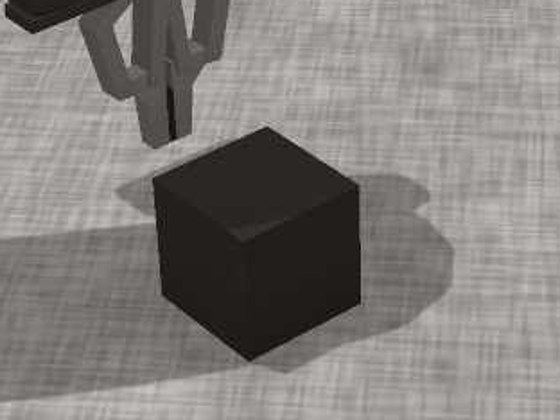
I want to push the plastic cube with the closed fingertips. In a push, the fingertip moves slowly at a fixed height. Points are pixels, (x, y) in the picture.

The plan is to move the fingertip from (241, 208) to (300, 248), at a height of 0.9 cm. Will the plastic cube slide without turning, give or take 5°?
No
